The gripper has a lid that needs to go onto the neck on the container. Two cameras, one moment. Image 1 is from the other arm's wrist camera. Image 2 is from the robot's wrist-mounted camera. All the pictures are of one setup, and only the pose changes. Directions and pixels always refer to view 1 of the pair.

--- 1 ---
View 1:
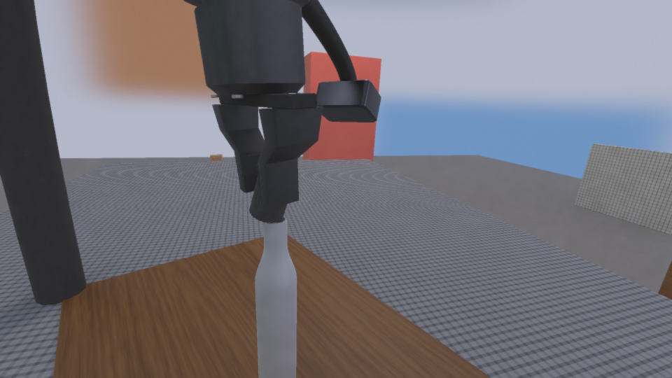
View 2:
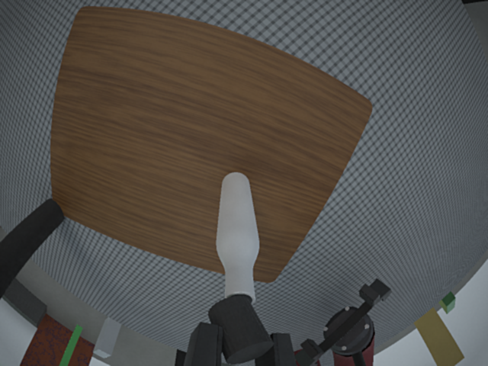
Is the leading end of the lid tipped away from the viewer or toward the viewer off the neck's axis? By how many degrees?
13.4° away
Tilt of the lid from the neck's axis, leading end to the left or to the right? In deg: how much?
14.6° left
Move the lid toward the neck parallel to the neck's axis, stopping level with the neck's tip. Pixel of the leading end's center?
(266,218)

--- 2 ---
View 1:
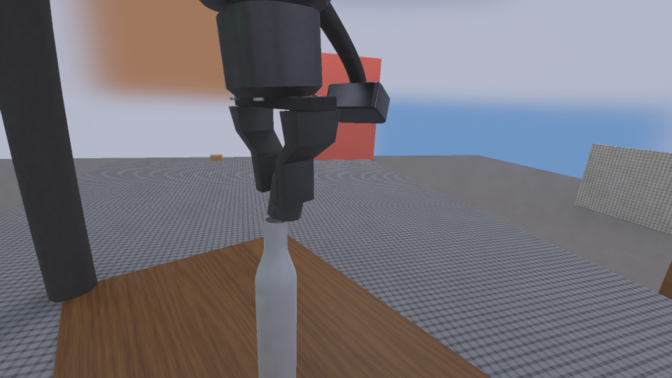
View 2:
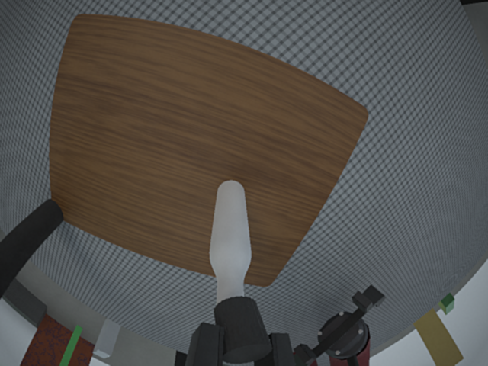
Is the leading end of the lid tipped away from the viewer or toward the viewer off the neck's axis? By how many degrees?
4.2° away
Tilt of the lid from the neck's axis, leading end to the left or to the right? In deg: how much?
9.0° left
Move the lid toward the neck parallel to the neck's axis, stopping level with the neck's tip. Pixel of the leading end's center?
(284,217)

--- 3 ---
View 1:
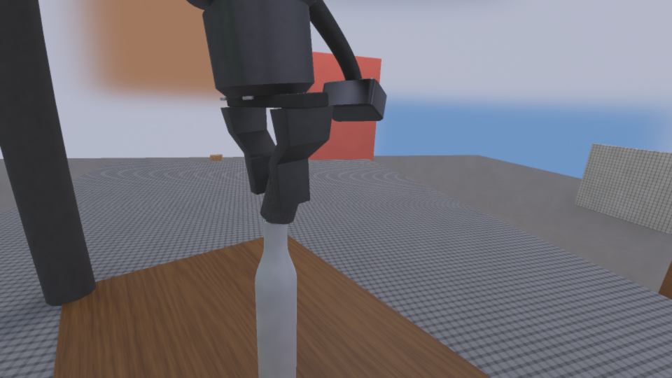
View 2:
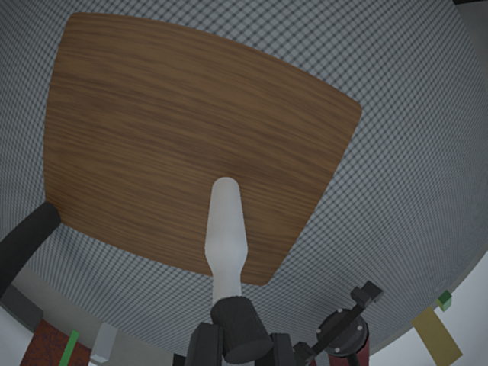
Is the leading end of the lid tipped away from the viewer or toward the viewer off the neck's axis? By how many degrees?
5.6° away
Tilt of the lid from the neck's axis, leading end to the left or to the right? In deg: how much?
14.3° left
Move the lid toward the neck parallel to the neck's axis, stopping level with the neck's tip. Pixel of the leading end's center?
(277,220)

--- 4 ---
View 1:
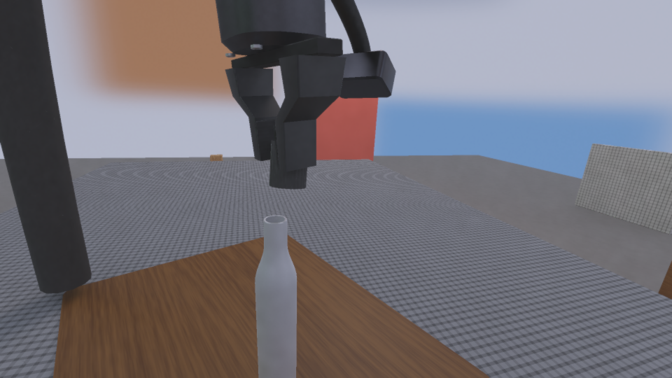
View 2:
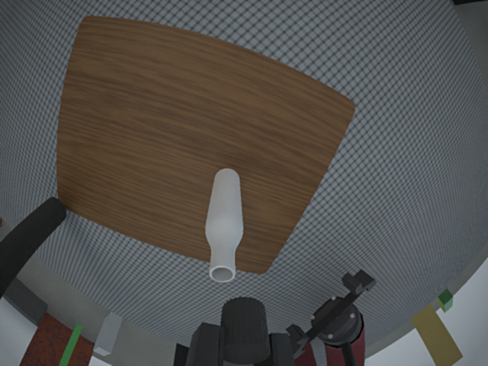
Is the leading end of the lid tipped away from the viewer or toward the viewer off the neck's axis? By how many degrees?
7.8° toward
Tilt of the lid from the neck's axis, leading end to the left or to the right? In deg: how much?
3.4° left
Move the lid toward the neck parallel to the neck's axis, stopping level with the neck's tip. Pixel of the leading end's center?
(287,223)

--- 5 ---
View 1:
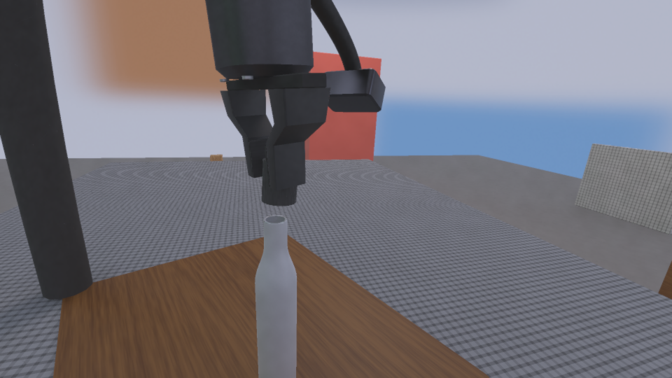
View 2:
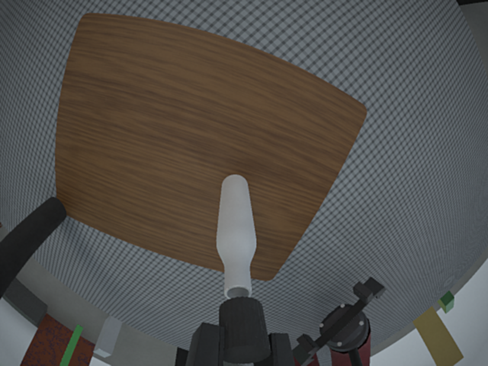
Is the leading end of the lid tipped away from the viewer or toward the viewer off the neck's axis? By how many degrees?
2.0° toward
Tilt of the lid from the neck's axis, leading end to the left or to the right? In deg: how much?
3.5° left
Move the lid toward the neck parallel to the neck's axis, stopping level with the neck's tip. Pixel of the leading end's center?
(279,218)
